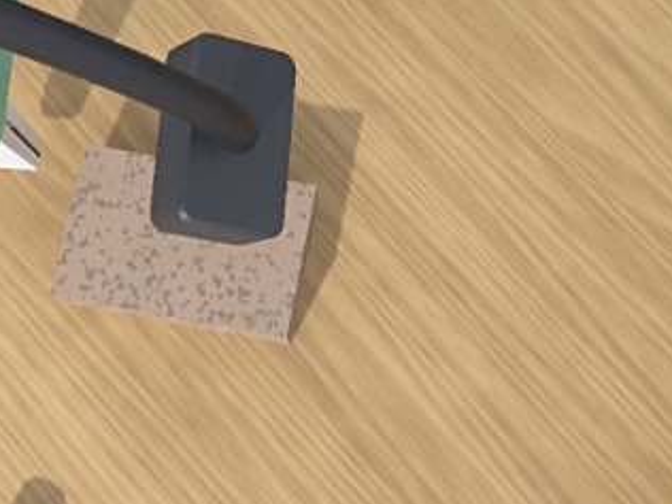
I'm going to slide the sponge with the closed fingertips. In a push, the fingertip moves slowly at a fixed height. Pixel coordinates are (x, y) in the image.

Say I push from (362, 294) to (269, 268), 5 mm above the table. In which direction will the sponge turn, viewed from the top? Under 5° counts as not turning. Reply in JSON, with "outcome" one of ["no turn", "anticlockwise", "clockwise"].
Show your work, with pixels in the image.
In the image, it goes mostly left.
The center of mass is at (188, 244). Projected to the push's height, it's at (190, 248).
The push's line passes through the center of mass.
Pushing left, through the center of mass, slides it with almost no turn.
Answer: {"outcome": "no turn"}
